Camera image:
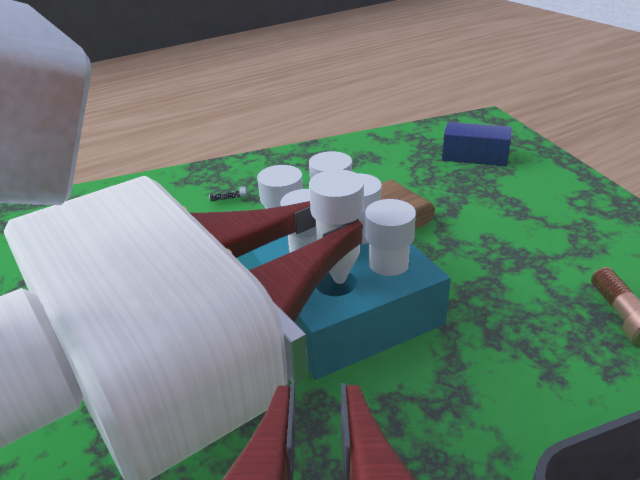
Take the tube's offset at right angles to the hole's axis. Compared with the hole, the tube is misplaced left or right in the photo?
Right
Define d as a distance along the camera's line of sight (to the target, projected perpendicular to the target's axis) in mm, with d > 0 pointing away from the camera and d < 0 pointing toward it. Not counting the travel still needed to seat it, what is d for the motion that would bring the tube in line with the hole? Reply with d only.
-1
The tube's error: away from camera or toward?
Away from the camera.
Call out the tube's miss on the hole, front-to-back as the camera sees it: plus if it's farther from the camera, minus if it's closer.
+1 mm
